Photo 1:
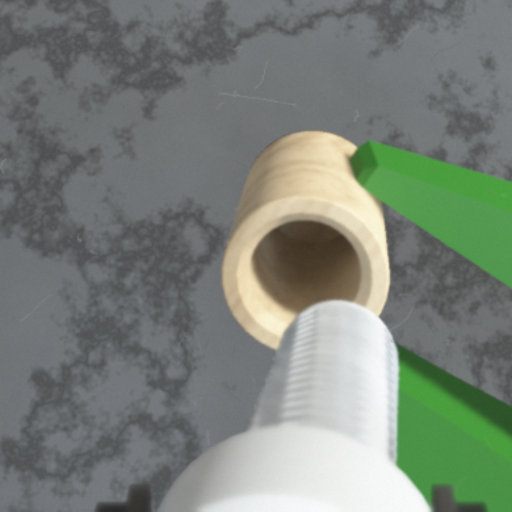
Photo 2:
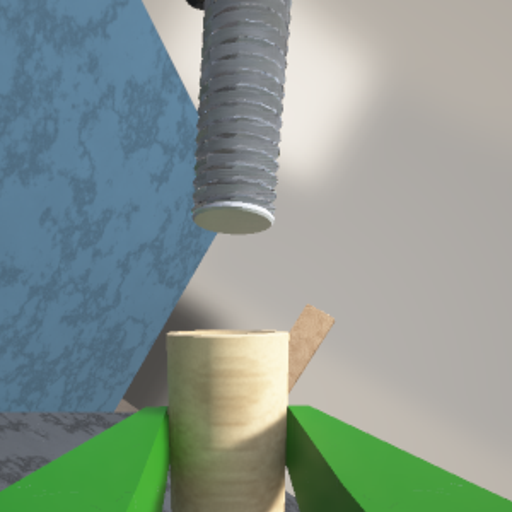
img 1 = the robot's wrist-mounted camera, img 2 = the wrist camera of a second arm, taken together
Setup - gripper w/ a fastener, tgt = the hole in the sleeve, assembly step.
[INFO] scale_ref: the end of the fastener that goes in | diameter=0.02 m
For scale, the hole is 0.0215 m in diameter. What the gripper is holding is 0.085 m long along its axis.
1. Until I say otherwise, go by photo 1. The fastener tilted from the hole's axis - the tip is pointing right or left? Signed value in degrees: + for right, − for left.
4

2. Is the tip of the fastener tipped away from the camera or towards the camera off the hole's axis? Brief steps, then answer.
If it were straight, the fastener would be seen about 26° from end-on
It's seen about 19° from end-on
Its tail end leans 26 - 19 = 7° towards the camera, so its tip points away from the camera
Answer: away

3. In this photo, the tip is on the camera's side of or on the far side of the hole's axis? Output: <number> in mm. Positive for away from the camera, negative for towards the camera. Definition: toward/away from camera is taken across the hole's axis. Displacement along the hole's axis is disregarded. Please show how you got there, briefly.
Photo 1: tip at [338, 357], hole at [304, 277]
Photo 2: tip at [232, 222], hole at [227, 332]
Let g be the gap along the axis, d the offset away from photo 1's camera, and s the offset to the right in photo 1
s ≈ 6.6 mm
In photo 1 it looks 12.2 mm out along the axis: 0.38 g + 0.92 d - 0.04 s = 12.2
In photo 2 it looks 25.3 mm out along the axis: 1.0 g - 0.02 d - 0.03 s = 25.3
Solving: g = 25.6 mm, d = 3.0 mm
Answer: 3.0
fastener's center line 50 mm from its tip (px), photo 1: [311, 496]
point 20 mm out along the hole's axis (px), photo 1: [300, 323]
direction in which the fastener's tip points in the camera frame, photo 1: [0.11, -0.05, 0.99]
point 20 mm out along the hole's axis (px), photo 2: [227, 251]
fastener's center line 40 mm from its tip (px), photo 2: [245, 42]
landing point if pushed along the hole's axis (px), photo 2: [232, 333]
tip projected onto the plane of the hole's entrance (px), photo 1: [339, 294]

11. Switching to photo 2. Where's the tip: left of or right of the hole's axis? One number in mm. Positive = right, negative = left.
1.3

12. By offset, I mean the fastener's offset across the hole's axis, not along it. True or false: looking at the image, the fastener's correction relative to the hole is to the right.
False

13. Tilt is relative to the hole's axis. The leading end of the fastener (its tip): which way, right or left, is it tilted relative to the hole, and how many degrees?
Left, 4°

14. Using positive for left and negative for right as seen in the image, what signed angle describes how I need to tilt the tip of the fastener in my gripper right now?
-4°
